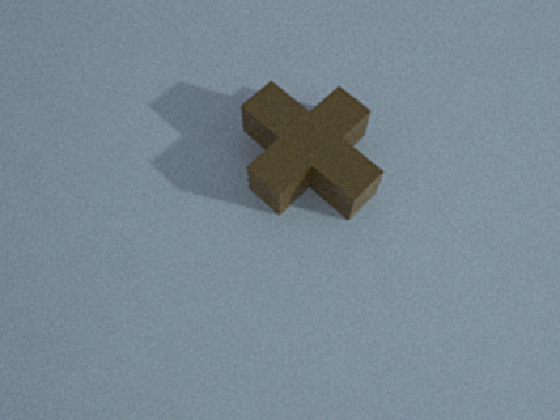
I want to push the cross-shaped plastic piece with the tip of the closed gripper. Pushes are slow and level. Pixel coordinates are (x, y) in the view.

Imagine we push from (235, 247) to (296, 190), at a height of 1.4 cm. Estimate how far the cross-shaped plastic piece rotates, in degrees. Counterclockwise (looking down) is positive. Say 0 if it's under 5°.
7
